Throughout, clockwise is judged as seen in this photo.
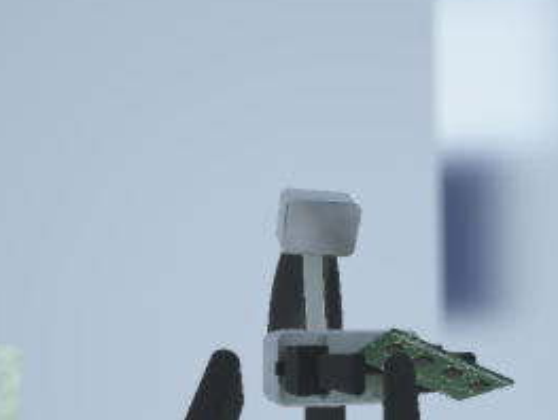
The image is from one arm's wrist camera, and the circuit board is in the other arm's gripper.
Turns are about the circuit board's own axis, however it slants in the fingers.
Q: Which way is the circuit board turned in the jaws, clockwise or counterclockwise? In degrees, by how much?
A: 21° clockwise

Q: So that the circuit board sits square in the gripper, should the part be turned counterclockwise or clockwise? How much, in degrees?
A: 21° counterclockwise
